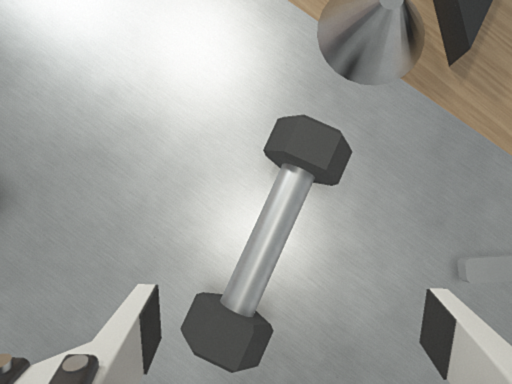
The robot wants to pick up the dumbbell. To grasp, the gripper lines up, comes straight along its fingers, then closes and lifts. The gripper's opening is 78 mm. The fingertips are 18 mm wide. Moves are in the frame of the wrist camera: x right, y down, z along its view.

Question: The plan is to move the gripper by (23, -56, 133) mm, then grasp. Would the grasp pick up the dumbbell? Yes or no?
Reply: No
